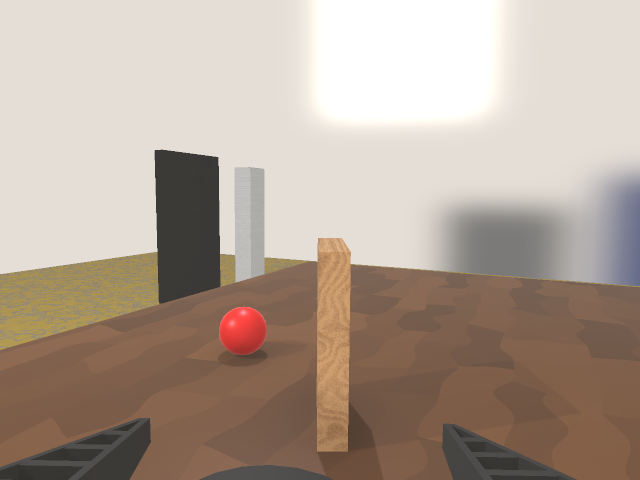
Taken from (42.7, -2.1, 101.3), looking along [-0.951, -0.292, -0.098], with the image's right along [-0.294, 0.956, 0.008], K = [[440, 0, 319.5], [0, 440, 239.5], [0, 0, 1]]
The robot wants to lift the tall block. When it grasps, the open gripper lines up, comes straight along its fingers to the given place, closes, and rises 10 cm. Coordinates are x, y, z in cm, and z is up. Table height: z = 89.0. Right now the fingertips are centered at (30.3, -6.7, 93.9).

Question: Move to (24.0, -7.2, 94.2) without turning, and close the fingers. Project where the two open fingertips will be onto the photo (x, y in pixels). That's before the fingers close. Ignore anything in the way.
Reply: (232, 351) and (434, 354)

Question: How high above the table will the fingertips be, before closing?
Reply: 5.2 cm

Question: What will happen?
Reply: The fingers miss it, and close on air.

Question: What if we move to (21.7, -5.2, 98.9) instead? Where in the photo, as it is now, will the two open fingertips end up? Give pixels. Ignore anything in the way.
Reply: (290, 245) and (482, 247)

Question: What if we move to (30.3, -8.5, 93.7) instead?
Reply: (103, 425) and (383, 431)

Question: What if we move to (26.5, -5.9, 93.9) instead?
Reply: (231, 384) and (467, 388)

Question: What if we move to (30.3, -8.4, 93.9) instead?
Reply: (106, 421) and (387, 427)
